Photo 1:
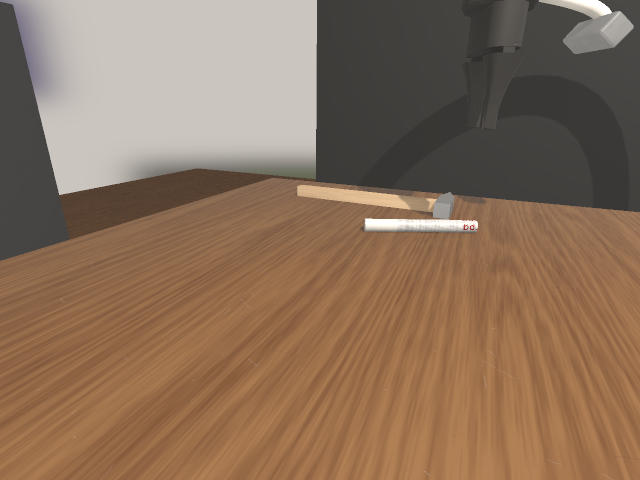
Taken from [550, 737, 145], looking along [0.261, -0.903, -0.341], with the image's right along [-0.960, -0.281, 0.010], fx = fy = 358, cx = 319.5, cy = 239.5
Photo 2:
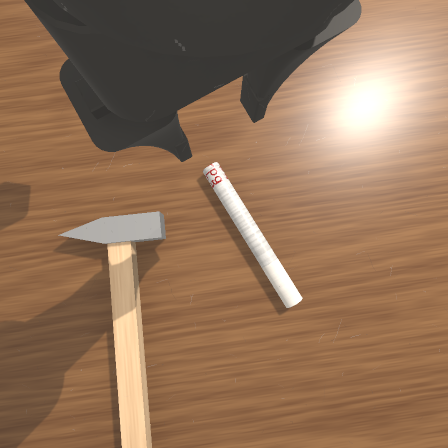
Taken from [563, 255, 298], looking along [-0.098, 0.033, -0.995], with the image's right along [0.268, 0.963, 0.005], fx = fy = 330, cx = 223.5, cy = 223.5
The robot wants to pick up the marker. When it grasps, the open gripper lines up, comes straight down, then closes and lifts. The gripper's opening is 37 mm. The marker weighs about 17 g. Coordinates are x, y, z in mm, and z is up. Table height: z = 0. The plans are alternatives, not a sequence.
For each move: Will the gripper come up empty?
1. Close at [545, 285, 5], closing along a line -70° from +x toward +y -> No.
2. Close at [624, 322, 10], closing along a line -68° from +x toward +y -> Yes.
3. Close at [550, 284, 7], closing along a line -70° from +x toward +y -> No.
